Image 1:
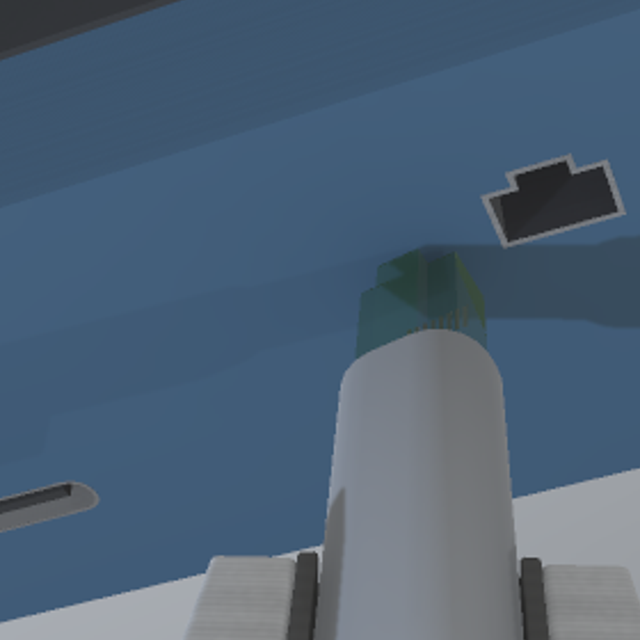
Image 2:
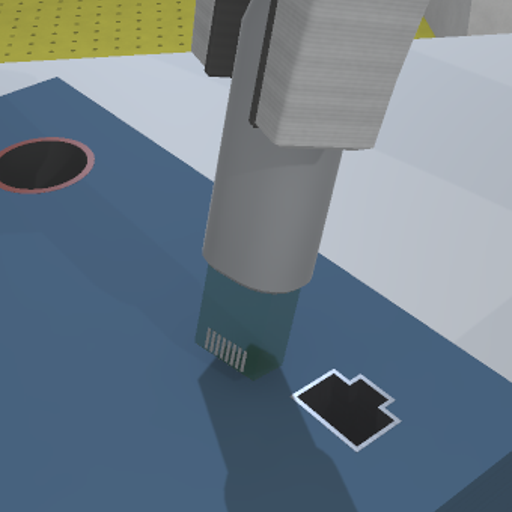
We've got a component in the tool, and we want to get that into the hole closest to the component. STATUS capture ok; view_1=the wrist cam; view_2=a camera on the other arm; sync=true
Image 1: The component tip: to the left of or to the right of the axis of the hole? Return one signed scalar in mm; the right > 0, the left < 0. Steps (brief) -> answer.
Leading end at (422, 293), hole at (554, 205)
Gap along the axis ≈ 1.8 mm
Pushed straight in, it lands at (421, 280)
Its miss has a component of 143.1 px to the left
Scale that way ≈ 9.31 px/mm
Offset = 143.1 / 9.31 = 15.4 mm
Final answer: -15.4
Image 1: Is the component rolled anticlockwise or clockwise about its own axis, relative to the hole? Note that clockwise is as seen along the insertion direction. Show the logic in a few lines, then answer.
Across its leading end, its midline runs from (376, 314) to (469, 272)
Matched to the hole, that would run from (372, 307) to (472, 279)
So it's rolled about 9° anticlockwise
Final answer: Anticlockwise
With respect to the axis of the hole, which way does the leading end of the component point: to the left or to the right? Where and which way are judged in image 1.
Right
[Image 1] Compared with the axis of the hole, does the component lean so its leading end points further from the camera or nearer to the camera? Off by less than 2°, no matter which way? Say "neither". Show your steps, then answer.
Leading end at (422, 293)
30 mm back along its center line: (419, 503)
If it were straight, that would be at (447, 557)
The difference has a component of 46.8 px nearer to the camera
At about 6.18 px/mm, that's 46.8 / 6.18 = 7.6 mm
Its tail end leans asin(7.6 / 30) = 15° that way, so its leading end points further from the camera
Final answer: Further
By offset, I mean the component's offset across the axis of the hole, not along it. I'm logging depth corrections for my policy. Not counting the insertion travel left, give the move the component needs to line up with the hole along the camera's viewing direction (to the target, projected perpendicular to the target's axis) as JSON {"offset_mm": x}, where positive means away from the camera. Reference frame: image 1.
{"offset_mm": -8.8}
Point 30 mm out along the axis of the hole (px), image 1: (612, 460)
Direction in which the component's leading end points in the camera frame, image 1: [0.03, -0.40, 0.92]
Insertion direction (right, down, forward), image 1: [-0.05, -0.61, 0.79]
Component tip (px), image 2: (237, 355)
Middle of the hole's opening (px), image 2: (344, 408)
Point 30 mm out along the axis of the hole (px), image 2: (355, 234)
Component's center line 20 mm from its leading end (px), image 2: (263, 234)
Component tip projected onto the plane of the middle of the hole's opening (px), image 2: (238, 364)
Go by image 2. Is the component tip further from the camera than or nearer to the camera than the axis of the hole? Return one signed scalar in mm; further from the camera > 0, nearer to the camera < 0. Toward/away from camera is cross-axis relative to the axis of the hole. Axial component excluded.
8.8
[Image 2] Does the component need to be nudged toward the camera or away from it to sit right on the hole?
Toward it
